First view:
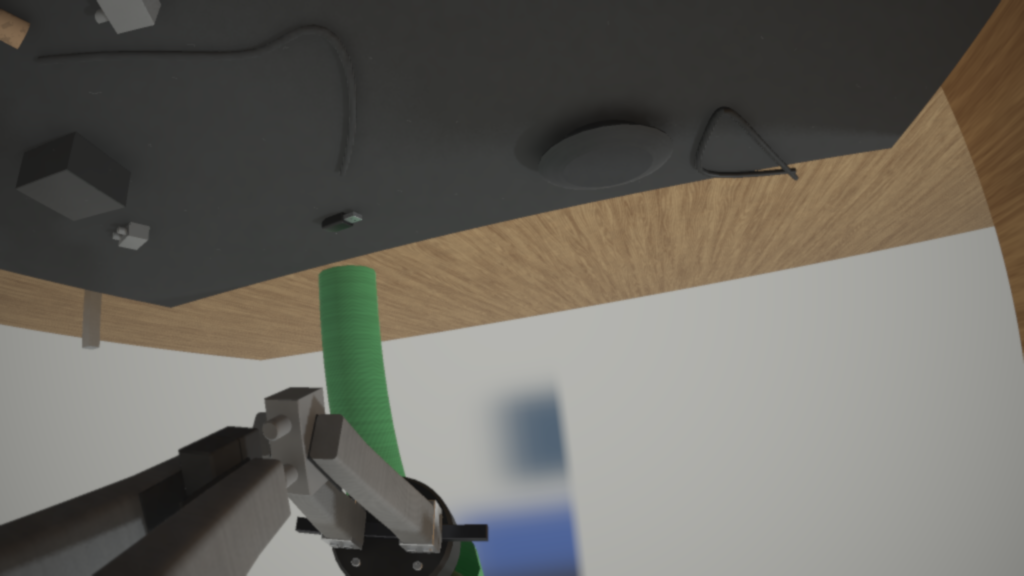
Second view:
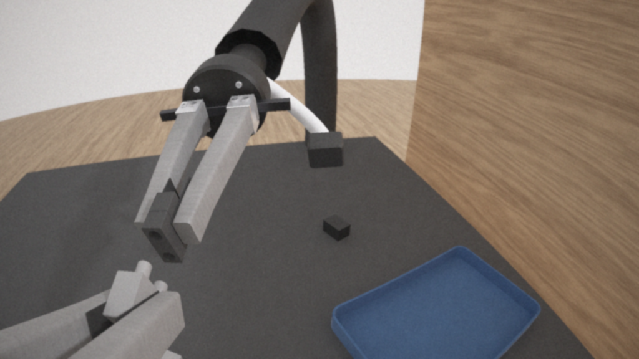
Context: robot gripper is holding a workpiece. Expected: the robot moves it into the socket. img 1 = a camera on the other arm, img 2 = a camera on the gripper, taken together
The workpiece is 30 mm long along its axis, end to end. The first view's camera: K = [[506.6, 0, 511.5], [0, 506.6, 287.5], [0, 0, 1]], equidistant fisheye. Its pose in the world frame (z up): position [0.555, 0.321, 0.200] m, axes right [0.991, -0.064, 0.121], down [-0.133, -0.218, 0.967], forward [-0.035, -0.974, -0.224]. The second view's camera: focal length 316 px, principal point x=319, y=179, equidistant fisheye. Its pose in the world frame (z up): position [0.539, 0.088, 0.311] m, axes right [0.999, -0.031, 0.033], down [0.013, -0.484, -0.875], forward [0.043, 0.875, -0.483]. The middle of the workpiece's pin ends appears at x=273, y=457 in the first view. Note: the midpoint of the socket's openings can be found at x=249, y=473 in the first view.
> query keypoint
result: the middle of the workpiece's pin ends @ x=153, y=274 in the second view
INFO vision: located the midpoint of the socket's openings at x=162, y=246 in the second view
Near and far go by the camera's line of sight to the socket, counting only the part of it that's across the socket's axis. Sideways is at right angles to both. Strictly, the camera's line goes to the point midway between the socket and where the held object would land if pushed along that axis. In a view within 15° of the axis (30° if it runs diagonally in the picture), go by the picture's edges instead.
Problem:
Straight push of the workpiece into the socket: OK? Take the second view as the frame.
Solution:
Yes. It's lined up and straight, so push it straight in.

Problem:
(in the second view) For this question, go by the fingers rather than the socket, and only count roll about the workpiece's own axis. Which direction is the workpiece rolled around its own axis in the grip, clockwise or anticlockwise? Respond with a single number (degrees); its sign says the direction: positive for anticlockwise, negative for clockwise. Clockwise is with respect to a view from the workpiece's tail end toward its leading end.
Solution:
1

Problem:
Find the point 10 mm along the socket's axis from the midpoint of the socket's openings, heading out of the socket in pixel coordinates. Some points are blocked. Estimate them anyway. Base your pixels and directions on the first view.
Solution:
x=265, y=462

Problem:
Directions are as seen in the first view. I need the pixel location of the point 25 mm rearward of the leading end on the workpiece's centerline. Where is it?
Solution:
x=306, y=435

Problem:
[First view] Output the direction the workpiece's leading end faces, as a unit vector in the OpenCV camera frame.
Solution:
[-0.04, 0.01, -1.00]

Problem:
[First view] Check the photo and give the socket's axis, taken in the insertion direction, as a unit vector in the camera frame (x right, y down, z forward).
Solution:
[-0.03, 0.01, -1.00]

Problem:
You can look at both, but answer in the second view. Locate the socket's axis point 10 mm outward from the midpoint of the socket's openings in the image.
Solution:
x=156, y=264

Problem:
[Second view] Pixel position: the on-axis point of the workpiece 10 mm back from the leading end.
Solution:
x=148, y=293

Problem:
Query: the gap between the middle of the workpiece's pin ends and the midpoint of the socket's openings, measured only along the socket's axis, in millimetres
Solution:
15.5 mm

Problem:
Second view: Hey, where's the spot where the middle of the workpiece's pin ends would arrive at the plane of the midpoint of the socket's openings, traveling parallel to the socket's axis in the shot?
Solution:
x=162, y=246

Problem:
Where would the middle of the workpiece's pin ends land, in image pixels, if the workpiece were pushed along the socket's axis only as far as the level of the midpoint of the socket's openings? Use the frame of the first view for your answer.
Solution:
x=249, y=473
